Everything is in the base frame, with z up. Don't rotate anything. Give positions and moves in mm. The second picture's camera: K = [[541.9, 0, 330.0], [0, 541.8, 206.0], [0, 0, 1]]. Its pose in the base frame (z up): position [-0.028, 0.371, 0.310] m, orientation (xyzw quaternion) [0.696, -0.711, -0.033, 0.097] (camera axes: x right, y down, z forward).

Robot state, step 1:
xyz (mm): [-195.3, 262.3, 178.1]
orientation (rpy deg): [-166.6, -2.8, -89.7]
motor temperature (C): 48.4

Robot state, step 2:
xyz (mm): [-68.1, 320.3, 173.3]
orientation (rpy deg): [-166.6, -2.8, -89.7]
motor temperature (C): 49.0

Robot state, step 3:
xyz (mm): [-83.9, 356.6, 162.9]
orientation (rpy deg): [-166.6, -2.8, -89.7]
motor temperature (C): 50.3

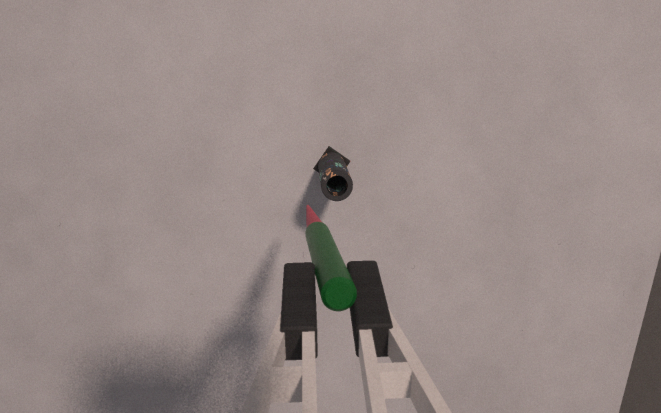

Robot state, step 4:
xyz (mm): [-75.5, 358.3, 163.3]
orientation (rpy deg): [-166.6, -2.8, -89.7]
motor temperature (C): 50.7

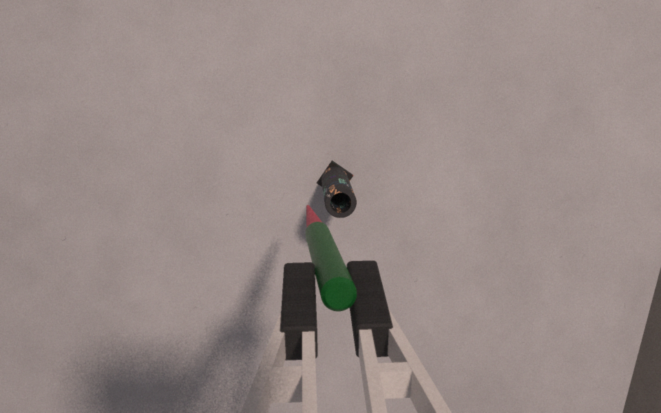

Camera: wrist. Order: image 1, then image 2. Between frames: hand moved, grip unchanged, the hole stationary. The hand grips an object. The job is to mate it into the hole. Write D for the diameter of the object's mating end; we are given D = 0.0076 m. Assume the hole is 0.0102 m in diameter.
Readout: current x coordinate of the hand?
-75.5 mm
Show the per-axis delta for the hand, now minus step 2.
[-7.4, 38.0, -10.0]
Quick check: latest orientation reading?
[-166.6, -2.8, -89.7]
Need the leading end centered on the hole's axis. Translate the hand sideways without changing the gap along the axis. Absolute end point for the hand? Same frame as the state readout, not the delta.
[-77.0, 342.5, 164.0]
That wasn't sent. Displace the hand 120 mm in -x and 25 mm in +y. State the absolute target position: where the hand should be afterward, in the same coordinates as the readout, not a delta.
[-195.5, 383.3, 163.3]
